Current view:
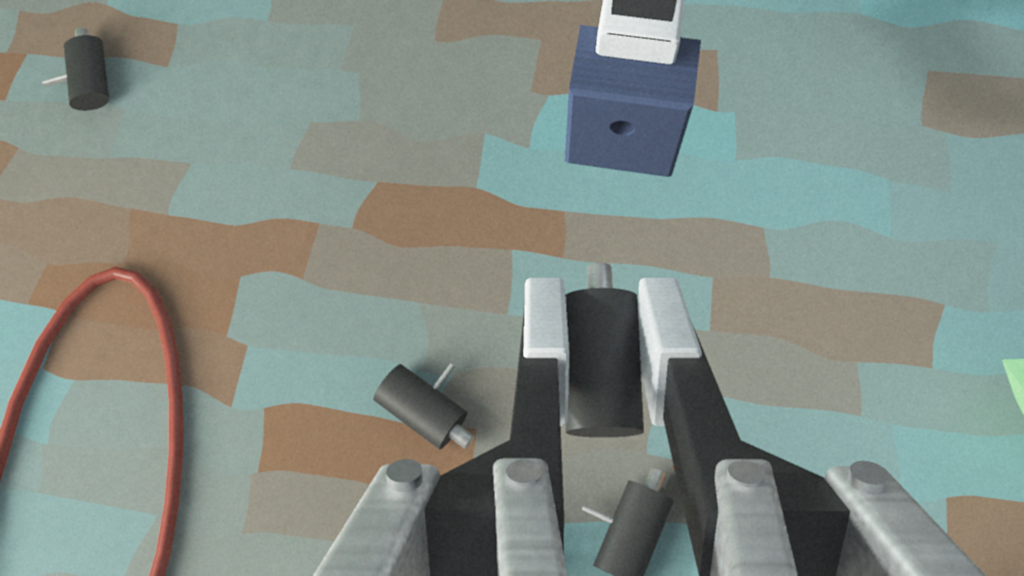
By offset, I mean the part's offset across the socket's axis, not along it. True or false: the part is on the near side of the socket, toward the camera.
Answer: False

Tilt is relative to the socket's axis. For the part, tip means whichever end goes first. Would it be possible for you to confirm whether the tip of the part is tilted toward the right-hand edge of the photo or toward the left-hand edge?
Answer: It is tilted toward the left-hand edge.
